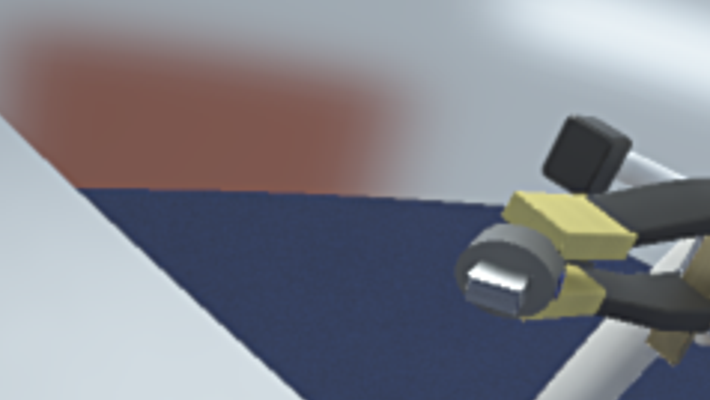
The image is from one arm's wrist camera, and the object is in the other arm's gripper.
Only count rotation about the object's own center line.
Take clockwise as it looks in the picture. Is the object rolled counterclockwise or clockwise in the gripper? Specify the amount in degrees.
counterclockwise, 12°
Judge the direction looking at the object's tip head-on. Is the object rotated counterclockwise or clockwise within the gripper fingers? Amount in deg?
counterclockwise, 12°
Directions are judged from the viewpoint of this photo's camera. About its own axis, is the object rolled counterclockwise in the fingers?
yes
